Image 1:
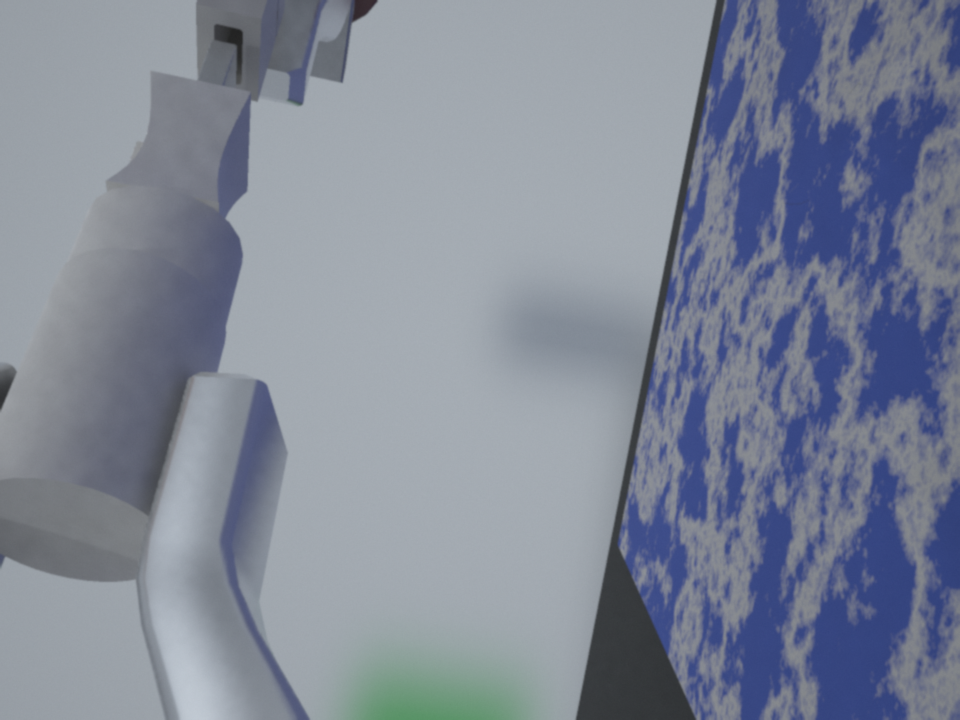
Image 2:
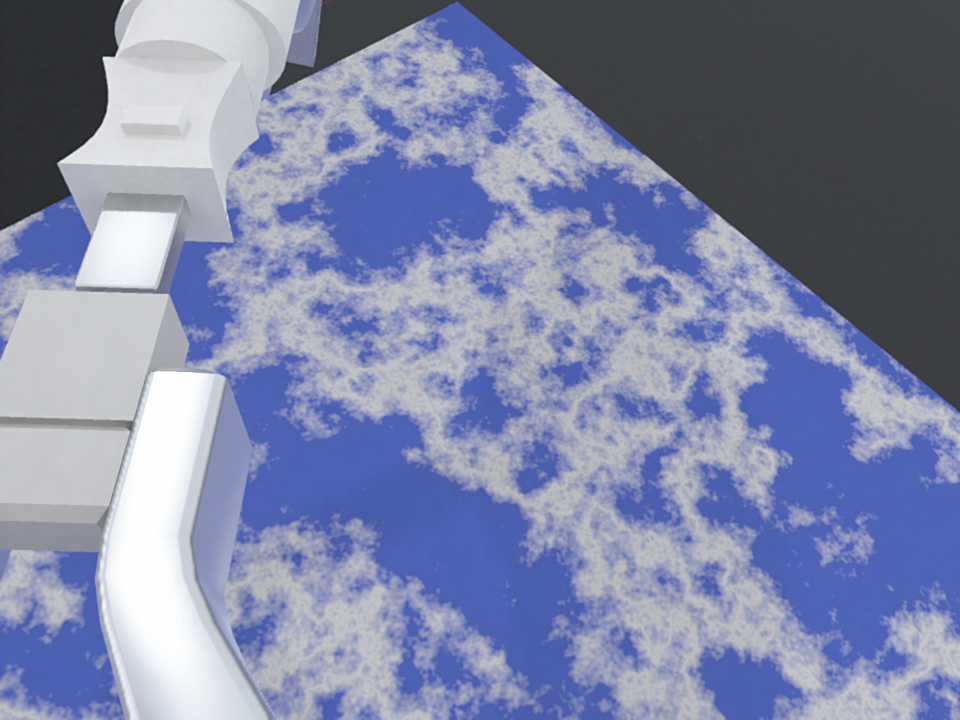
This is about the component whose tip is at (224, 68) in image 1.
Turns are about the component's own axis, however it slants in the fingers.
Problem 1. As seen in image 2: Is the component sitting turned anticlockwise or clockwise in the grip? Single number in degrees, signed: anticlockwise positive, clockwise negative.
12
